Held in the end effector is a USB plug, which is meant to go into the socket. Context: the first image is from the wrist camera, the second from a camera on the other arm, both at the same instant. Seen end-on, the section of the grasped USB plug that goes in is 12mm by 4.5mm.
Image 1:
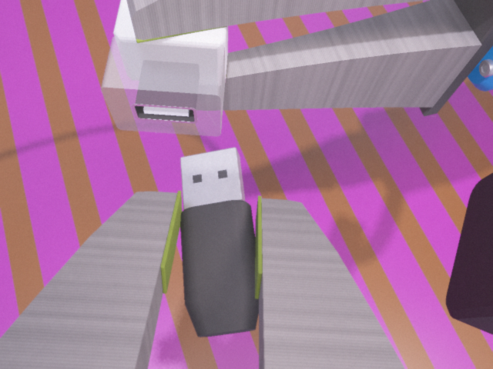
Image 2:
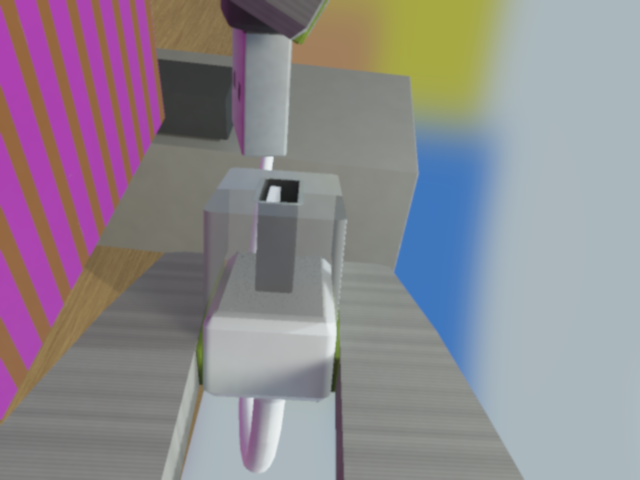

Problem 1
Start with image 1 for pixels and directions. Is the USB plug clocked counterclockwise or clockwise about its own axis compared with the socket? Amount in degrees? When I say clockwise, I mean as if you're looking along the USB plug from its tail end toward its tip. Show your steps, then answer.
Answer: Across its tip, its midline runs from (183, 161) to (237, 151)
Matched to the socket, that would run from (181, 158) to (238, 154)
So it's rolled about 13° counterclockwise
Answer: 13° counterclockwise

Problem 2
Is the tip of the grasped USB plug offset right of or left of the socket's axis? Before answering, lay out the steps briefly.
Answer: Tip at (210, 156), socket at (165, 113)
Gap along the axis ≈ 8.3 mm
Pushed straight in, it lands at (213, 123)
Its miss has a component of 49.0 px right
Scale that way ≈ 4.65 px/mm
Offset = 49.0 / 4.65 = 10.5 mm
Answer: Right

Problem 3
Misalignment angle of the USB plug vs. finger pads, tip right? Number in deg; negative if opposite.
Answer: -9

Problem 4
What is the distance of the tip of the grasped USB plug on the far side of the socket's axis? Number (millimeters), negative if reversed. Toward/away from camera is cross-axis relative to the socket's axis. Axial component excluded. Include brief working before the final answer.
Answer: Image 1: tip at (210, 156), socket at (165, 113)
Image 2: tip at (257, 138), socket at (280, 190)
Let g be the gap along the axis, d the offset away from image 1's camera, and s the offset to the right in image 1
s ≈ 10.5 mm
In image 1 it looks 7.2 mm out along the axis: 0.85 g + 0.53 d - 0.03 s = 7.2
In image 2 it looks -2.8 mm across the axis (right is positive): -0.98 d - 0.17 s = -2.8
Solving: g = 8.2 mm, d = 1.0 mm
Answer: 1.0

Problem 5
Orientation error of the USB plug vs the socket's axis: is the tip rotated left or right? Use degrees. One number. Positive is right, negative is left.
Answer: -9

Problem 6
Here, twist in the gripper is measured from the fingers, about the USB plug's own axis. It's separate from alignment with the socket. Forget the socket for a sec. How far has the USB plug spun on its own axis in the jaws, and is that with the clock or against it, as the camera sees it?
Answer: 13 degrees against the clock
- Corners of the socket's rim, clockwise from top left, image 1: (134, 105), (193, 109), (194, 121), (138, 118)
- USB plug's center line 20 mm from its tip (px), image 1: (218, 247)
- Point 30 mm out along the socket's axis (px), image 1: (145, 250)
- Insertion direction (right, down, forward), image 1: [0.05, -0.91, 0.40]
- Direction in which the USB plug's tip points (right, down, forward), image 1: [-0.12, -0.91, 0.40]
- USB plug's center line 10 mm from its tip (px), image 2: (259, 42)
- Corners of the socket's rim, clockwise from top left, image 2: (265, 178), (299, 180), (297, 203), (257, 201)
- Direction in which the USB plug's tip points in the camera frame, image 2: [-0.08, 0.87, 0.48]
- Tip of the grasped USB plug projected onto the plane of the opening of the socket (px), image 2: (254, 210)

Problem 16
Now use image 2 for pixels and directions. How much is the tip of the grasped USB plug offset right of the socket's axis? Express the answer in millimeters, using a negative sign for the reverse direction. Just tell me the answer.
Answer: -3.1

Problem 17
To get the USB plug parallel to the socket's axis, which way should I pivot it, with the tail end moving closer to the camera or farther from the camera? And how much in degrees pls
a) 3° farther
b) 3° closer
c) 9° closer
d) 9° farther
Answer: d

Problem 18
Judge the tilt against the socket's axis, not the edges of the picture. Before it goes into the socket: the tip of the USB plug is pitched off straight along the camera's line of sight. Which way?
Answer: Away from the lens
